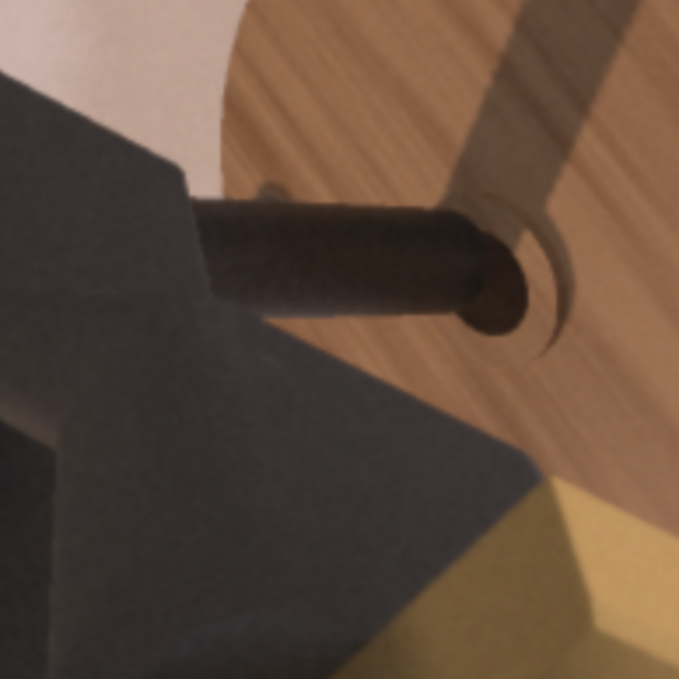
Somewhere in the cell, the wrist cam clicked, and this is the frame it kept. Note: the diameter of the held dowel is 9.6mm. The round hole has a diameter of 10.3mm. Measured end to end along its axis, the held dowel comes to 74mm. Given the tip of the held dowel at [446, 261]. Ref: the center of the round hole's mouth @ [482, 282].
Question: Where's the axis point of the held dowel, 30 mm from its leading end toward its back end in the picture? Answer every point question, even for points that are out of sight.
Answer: [243, 259]

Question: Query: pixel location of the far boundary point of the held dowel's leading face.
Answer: [411, 275]

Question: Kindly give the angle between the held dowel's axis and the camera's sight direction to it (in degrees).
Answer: 32 degrees

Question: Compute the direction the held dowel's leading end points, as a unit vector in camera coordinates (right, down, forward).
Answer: [0.70, 0.01, 0.71]

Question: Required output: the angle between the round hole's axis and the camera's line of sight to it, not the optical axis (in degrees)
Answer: 45 degrees

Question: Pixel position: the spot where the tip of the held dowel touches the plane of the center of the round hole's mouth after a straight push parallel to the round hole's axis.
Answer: [458, 256]

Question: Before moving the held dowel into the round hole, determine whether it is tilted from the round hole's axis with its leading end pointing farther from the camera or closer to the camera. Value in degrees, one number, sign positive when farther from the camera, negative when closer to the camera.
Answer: 17

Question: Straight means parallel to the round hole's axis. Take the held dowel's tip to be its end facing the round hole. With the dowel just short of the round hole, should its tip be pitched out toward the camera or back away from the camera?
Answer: Out toward the camera

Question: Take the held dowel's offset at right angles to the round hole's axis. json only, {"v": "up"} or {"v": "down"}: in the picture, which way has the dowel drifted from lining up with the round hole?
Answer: {"v": "up"}

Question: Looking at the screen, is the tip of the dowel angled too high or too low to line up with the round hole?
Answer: Too low

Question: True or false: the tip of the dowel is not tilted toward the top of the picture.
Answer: True
